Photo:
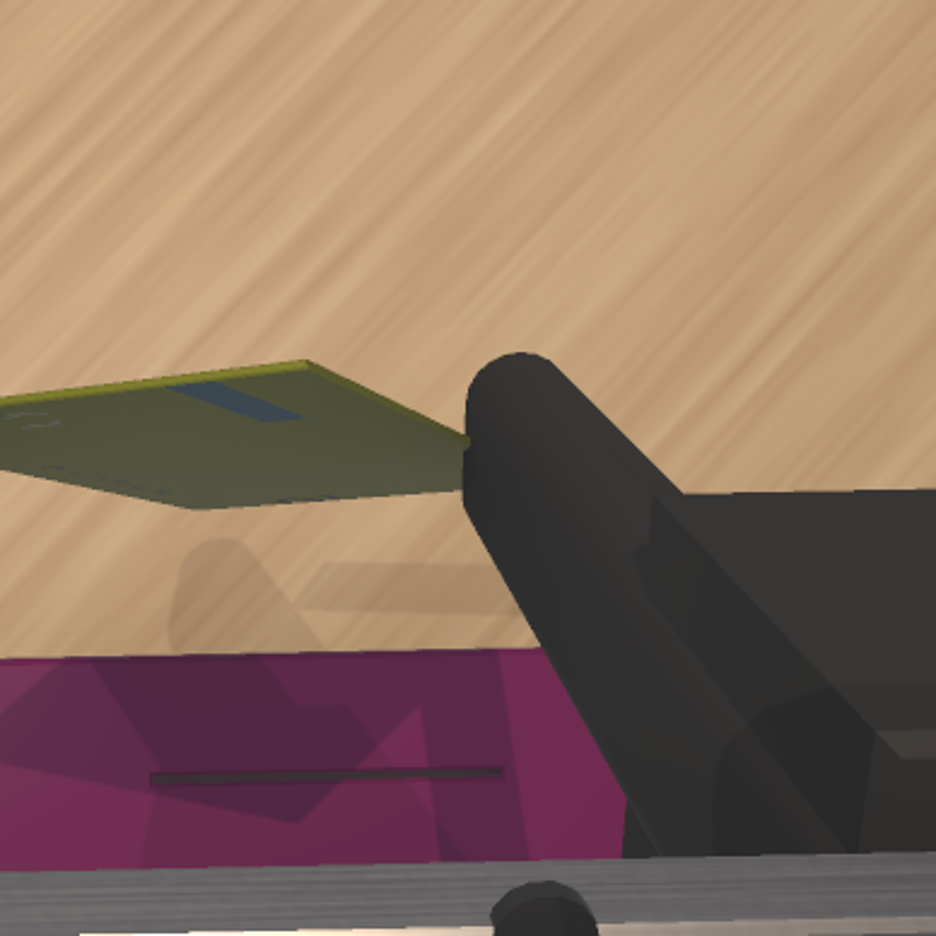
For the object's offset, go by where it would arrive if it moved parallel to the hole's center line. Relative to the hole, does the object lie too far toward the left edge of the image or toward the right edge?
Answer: It lies too far toward the right edge.

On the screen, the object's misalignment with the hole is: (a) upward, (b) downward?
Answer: (a) upward

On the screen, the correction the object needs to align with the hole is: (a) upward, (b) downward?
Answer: (b) downward

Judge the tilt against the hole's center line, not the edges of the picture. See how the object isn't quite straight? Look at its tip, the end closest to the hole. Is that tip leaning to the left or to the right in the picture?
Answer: Right
